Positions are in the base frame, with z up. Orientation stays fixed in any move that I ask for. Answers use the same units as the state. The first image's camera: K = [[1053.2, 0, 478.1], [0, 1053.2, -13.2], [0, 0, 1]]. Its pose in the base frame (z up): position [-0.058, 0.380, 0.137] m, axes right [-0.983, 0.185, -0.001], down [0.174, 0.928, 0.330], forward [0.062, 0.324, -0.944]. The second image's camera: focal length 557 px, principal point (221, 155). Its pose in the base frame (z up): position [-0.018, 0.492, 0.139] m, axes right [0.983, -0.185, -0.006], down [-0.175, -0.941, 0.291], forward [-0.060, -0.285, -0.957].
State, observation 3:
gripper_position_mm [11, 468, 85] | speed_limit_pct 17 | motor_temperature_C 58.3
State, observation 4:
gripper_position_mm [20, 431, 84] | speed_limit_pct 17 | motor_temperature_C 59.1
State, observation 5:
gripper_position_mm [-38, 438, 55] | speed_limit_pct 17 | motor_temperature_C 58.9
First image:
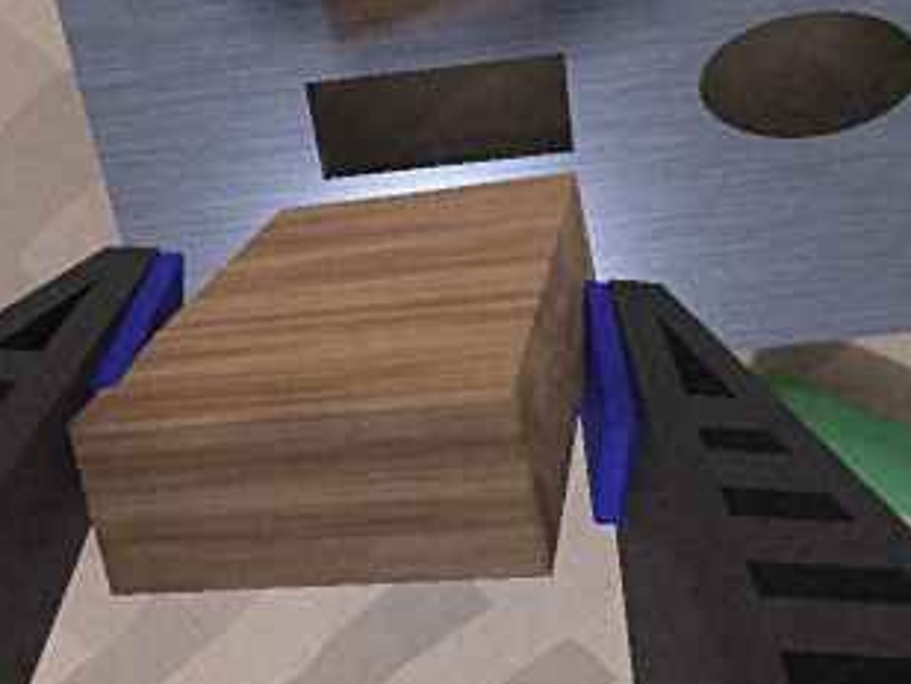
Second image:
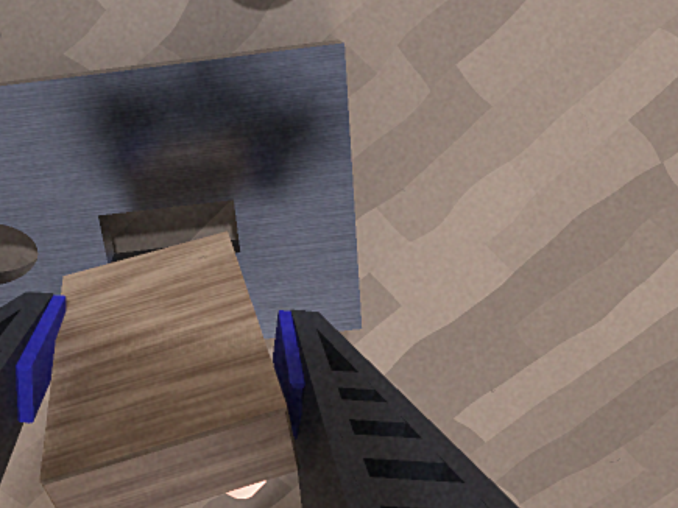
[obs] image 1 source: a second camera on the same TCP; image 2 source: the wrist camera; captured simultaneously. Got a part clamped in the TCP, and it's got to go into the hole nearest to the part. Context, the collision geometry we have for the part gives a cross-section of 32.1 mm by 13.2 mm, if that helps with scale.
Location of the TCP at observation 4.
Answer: [20, 431, 84]
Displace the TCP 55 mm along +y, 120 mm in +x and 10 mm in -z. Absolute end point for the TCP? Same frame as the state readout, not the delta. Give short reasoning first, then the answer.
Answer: Now at [-38, 438, 55]
Move by [120, 55, -10]
x: -38 + 120 = 82
y: 438 + 55 = 493
z: 55 - 10 = 45
Final answer: [82, 493, 45]
